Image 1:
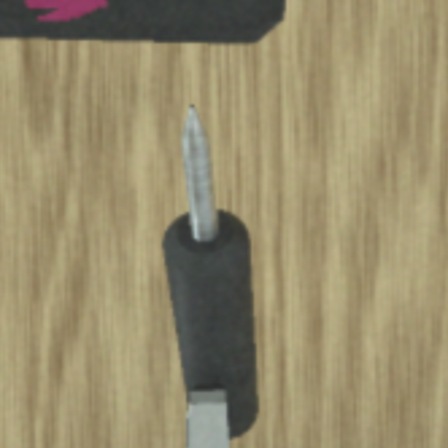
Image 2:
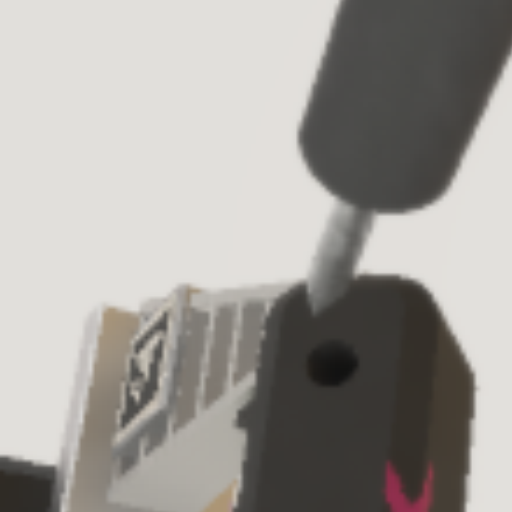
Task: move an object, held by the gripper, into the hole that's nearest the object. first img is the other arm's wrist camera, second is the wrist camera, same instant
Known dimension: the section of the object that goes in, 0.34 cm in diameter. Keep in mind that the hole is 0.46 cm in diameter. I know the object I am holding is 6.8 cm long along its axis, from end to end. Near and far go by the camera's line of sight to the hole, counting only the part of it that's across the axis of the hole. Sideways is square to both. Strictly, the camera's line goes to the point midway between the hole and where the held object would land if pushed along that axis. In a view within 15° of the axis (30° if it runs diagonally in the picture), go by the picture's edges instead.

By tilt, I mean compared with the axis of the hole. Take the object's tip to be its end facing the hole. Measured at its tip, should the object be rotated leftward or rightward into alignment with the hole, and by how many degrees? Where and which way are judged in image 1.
Rightward, 5.4°

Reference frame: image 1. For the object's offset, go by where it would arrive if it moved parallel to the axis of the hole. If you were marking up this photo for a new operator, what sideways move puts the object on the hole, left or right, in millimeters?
Left, 0.7 mm

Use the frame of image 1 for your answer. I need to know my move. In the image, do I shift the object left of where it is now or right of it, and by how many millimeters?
Left of it, 0.7 mm

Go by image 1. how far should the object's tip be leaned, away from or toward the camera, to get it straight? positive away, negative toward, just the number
+27.5°

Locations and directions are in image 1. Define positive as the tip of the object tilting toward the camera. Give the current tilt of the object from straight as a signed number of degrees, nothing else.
27.5

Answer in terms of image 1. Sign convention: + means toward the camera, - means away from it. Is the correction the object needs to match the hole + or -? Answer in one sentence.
The correction is +.
